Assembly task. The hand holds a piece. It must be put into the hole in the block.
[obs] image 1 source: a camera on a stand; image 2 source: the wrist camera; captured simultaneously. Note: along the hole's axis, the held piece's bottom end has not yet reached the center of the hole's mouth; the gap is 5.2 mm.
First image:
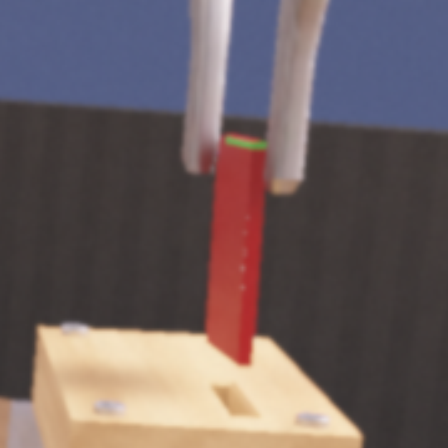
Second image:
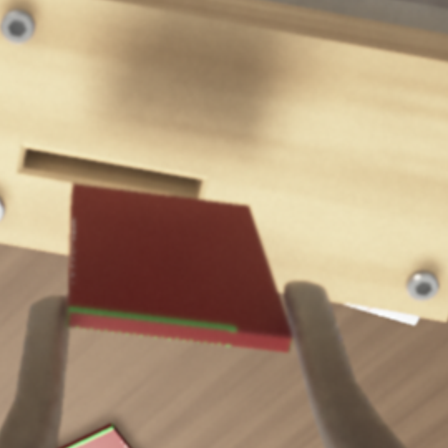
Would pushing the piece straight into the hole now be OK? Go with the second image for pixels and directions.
No. Tilt the piece's back end 3° left, pivoting on its leading end. Turn it 2° clockwise, as seen from its back end. Move the piece 6.5 mm left and 1.2 mm closer to the camera. Then slide it straight in.
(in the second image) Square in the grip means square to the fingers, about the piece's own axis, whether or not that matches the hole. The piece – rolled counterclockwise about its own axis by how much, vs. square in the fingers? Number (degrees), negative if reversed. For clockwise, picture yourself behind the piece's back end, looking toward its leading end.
-13
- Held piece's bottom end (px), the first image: (228, 354)
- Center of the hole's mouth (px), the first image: (231, 397)
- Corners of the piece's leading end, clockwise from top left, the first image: (205, 343), (219, 343), (252, 367), (237, 366)
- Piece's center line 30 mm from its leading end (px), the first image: (241, 152)
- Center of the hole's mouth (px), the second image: (112, 175)
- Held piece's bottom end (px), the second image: (159, 200)
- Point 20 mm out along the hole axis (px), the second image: (109, 247)
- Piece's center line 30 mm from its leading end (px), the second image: (178, 322)
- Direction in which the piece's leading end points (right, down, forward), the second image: [0.01, -0.39, 0.92]
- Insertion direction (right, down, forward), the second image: [0.05, -0.41, 0.91]
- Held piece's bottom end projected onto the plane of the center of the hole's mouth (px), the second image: (159, 183)
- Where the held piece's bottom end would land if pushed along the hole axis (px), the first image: (224, 388)
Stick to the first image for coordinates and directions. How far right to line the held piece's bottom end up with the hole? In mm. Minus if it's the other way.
1.2
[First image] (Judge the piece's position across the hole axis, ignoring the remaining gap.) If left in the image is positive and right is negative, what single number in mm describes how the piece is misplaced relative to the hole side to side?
+1.2 mm
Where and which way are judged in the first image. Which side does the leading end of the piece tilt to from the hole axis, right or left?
Right
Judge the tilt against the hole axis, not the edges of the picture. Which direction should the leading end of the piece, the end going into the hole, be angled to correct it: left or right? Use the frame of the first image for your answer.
left
